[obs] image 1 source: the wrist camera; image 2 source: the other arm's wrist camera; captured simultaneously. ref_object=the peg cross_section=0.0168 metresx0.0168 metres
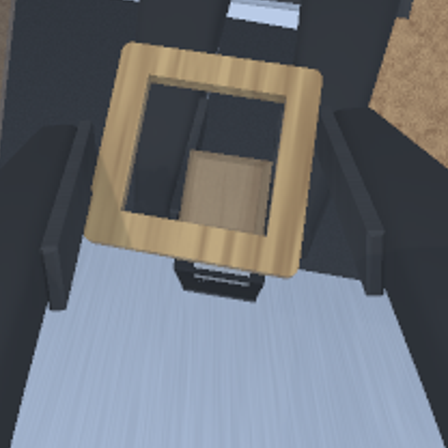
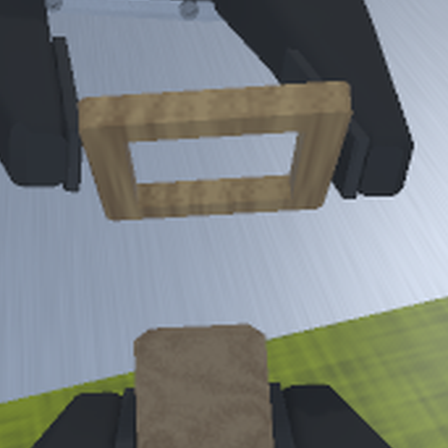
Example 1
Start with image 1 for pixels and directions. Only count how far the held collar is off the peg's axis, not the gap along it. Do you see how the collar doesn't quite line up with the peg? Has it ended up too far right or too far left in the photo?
It's ended up too far left.
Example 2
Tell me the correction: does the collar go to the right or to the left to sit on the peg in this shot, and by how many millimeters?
To the right, 3.4 millimeters
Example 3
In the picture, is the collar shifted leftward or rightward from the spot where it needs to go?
It's shifted leftward.
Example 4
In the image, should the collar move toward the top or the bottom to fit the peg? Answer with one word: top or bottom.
bottom
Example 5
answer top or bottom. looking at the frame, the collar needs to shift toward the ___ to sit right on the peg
bottom
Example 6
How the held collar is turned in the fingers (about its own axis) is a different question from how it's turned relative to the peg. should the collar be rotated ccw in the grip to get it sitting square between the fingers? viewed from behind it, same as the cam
yes
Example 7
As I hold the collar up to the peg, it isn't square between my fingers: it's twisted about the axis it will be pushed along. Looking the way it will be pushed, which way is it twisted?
Clockwise
